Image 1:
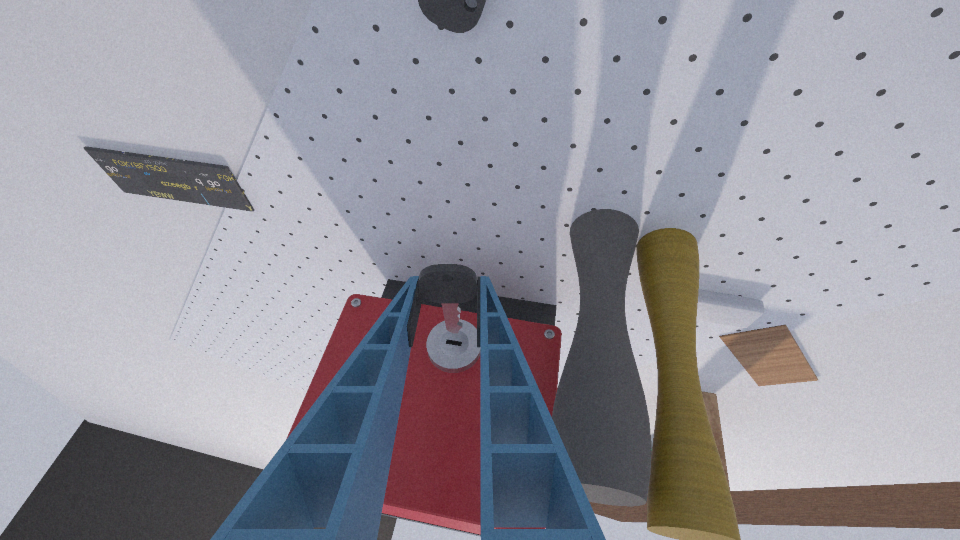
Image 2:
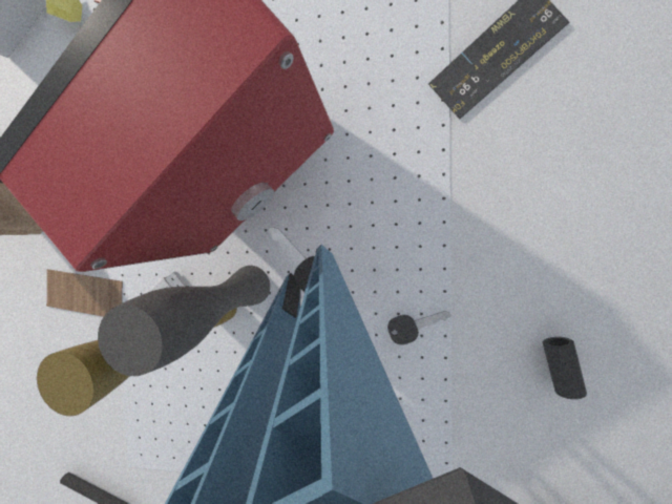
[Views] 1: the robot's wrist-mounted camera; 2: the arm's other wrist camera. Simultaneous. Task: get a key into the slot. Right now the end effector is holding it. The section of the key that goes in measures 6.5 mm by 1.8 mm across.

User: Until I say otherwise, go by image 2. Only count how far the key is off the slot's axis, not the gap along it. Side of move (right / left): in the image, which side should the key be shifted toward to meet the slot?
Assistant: Right

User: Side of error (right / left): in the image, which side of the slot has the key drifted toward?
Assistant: Left

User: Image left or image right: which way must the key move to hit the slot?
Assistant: Image right

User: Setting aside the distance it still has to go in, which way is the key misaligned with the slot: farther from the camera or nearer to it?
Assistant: Nearer

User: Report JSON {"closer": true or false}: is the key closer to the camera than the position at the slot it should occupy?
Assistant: {"closer": true}

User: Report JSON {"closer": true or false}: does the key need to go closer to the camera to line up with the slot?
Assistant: {"closer": false}
